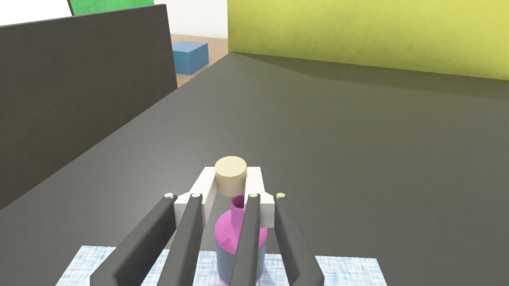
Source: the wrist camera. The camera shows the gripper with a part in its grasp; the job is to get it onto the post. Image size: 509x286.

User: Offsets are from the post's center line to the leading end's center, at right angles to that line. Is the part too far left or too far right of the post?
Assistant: left
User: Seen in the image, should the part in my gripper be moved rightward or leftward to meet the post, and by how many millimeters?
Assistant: Rightward, 6.6 mm
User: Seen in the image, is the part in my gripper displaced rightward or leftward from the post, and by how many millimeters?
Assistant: Leftward, 6.6 mm
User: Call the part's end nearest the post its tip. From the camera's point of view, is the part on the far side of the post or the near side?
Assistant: The far side
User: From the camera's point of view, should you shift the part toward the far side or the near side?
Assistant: The near side
